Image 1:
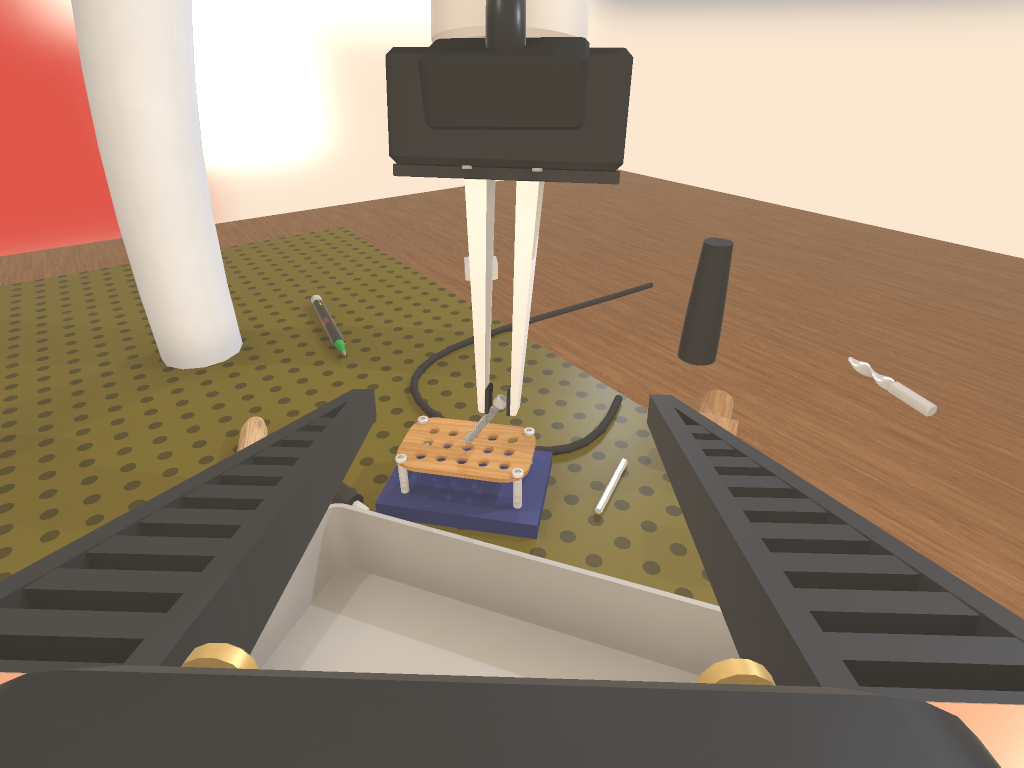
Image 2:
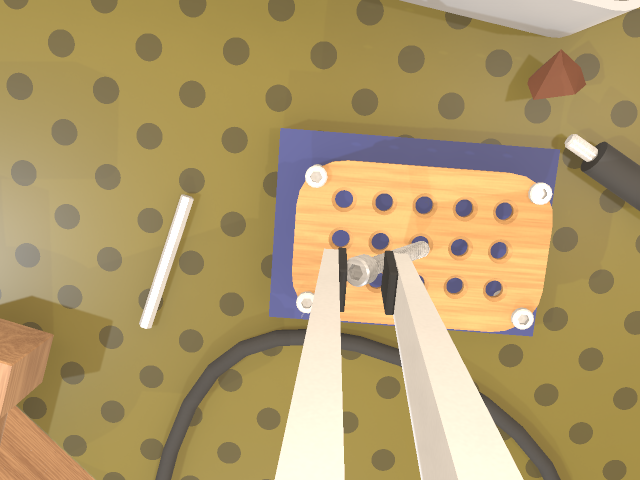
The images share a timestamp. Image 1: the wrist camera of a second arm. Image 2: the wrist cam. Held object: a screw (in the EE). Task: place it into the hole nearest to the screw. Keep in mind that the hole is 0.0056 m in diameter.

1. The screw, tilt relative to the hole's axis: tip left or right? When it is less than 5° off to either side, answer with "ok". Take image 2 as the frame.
Right
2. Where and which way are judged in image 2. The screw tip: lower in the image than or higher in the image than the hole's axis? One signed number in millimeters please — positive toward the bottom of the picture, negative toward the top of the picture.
0
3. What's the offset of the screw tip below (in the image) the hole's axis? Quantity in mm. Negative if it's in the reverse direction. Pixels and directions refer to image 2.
0
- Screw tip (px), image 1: x=467, y=441
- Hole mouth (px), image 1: x=467, y=446
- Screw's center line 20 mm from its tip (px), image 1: x=485, y=420
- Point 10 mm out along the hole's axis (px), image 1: x=466, y=433
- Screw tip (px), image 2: x=422, y=248
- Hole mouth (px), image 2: x=420, y=245
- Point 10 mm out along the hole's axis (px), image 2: x=426, y=251
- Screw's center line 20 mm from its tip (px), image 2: x=391, y=259
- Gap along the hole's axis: 4 mm
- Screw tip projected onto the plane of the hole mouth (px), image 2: x=420, y=246
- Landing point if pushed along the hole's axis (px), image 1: x=467, y=446
